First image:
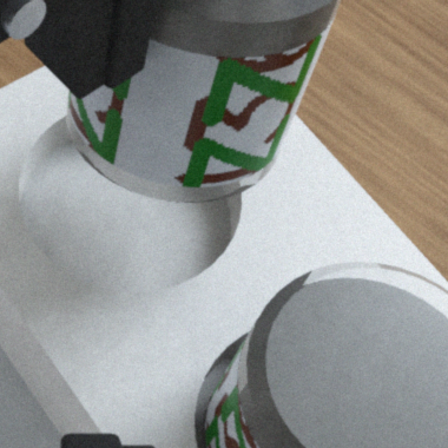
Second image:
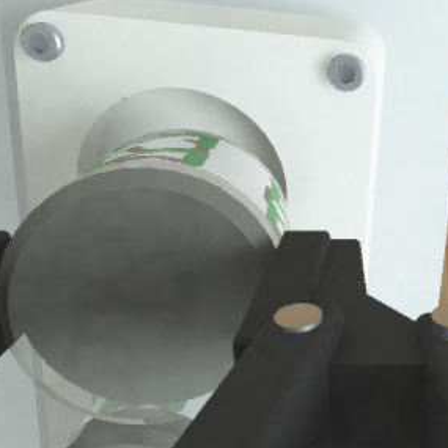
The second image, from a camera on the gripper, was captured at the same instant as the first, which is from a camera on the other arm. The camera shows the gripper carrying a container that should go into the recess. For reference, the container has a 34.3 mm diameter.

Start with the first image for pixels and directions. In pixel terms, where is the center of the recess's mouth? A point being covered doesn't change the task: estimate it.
(130, 191)
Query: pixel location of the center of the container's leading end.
(170, 132)
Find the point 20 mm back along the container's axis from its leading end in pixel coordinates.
(198, 26)
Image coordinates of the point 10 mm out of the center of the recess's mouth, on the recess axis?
(137, 159)
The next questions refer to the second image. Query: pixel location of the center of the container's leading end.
(187, 226)
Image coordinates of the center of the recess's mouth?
(182, 188)
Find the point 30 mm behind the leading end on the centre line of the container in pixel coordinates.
(151, 291)
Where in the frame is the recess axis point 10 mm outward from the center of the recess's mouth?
(164, 209)
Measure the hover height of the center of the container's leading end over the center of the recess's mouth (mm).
14 mm
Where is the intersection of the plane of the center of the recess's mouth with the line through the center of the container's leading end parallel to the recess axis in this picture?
(211, 196)
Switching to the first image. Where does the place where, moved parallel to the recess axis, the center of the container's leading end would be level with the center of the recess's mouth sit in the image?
(157, 181)
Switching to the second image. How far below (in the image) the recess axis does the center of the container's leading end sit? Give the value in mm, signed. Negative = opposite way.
2
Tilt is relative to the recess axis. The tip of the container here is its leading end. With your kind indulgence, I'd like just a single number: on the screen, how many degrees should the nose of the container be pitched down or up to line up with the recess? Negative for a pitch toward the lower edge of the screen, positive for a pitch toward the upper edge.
+7°
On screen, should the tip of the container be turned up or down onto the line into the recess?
up
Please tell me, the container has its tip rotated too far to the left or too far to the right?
Too far to the left.
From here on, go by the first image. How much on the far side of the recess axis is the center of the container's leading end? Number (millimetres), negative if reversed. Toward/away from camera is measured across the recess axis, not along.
3
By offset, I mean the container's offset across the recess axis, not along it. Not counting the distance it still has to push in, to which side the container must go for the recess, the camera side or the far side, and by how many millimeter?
To the camera side, 3 mm.
